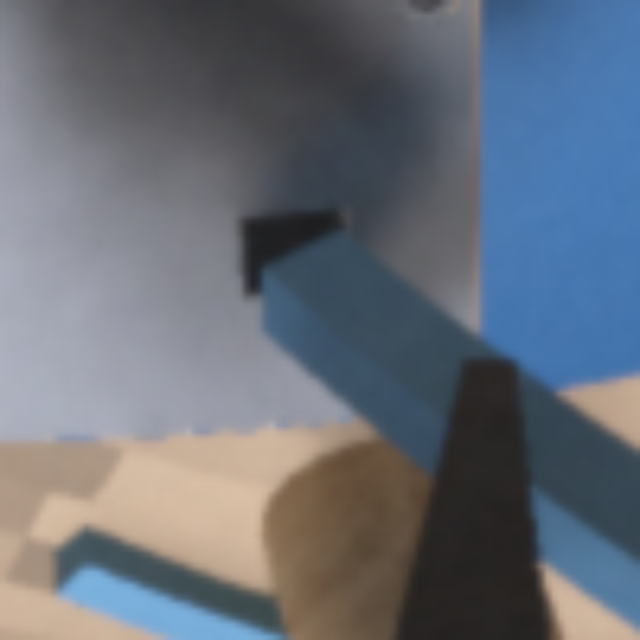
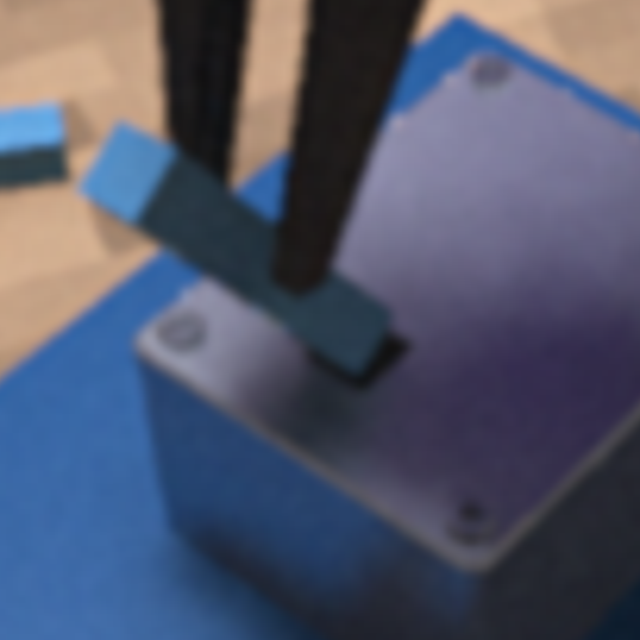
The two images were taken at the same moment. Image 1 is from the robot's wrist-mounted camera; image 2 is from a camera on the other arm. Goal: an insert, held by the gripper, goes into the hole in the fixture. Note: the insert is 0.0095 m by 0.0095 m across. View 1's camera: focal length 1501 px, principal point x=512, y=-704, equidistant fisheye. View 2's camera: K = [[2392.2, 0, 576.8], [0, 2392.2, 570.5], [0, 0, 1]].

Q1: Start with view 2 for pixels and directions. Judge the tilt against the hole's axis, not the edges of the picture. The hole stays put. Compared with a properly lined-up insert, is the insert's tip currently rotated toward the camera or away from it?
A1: The tip is rotated 17° away from the camera.
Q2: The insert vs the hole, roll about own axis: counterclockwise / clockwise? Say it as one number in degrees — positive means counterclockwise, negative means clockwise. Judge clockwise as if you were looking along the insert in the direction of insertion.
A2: 0
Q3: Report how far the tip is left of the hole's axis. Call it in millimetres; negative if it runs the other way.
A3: 0.9
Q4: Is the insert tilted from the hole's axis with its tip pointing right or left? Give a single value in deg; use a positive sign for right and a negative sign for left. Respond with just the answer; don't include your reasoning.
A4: 27
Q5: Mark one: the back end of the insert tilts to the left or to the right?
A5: left
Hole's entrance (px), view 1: x=295, y=254
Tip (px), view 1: x=302, y=282
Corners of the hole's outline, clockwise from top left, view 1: x=241, y=220, x=344, y=211, x=347, y=287, x=247, y=296
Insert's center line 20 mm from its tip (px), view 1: x=447, y=400
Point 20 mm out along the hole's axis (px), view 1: x=328, y=383
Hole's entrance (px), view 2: x=359, y=349
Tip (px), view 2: x=350, y=329
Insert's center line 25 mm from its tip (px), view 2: x=251, y=259
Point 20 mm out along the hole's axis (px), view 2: x=351, y=242
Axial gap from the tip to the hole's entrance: 3.2 mm
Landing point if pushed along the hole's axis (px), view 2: x=352, y=346
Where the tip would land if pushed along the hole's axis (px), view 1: x=298, y=263
